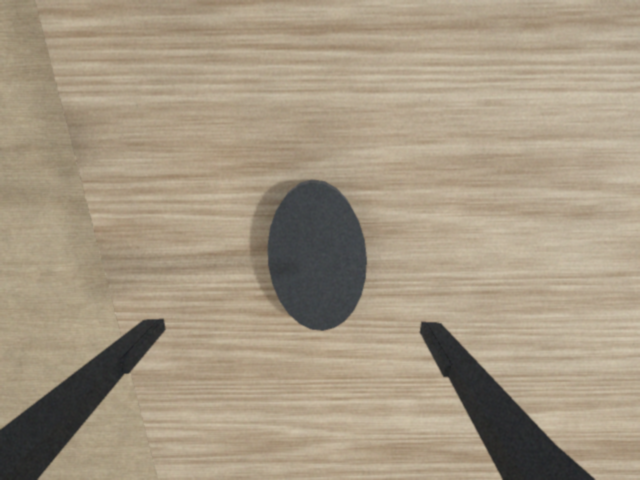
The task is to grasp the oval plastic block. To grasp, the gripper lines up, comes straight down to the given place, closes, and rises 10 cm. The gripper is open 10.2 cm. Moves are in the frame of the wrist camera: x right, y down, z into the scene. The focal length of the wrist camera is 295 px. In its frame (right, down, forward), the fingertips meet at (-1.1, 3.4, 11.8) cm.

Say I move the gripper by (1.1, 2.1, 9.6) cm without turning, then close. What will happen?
A finger catches its edge, and pushes it aside.
